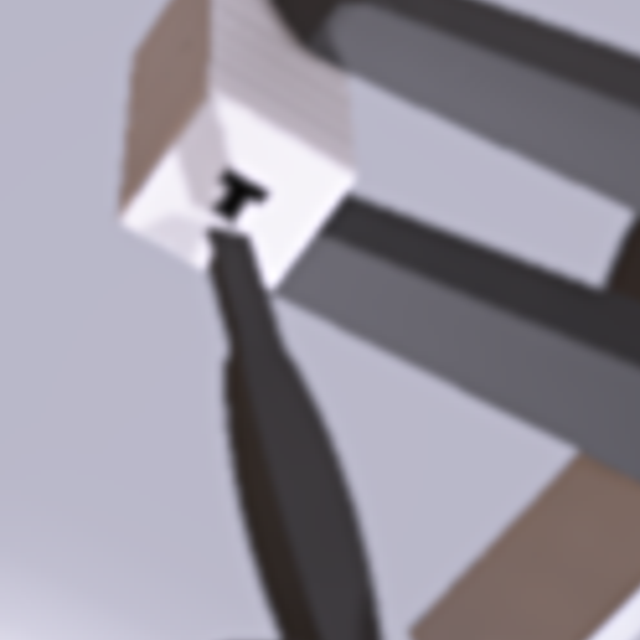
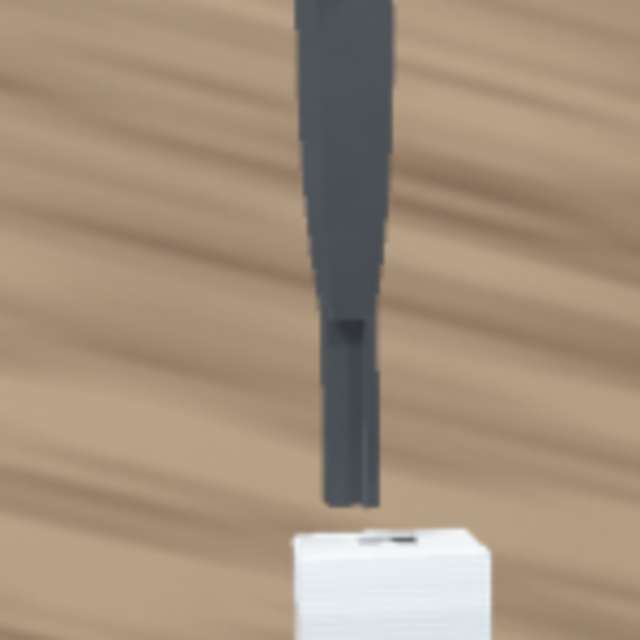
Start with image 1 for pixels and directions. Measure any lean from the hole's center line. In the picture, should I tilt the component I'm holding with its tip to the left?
No
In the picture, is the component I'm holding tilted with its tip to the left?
Yes
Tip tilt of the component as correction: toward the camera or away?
As correction, the tip should be tilted 5° away from the camera.
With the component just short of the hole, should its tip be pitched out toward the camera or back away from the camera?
Back away from the camera
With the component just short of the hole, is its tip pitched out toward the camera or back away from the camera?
Out toward the camera
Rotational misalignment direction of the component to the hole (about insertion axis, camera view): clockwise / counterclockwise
counterclockwise
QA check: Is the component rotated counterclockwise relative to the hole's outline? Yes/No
Yes
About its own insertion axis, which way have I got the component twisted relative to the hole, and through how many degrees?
Counterclockwise, through 13 degrees.
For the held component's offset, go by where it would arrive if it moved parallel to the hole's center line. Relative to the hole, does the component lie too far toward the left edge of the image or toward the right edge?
It lies too far toward the left edge.
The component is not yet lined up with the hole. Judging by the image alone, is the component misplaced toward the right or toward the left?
Toward the left
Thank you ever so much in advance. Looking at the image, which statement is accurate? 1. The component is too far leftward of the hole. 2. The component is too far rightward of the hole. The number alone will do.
1
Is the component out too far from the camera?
Yes
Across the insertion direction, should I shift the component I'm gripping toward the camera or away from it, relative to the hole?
I should shift it toward the camera.
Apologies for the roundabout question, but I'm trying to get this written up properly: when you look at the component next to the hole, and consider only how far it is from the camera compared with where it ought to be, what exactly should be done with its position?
Move it closer to the camera
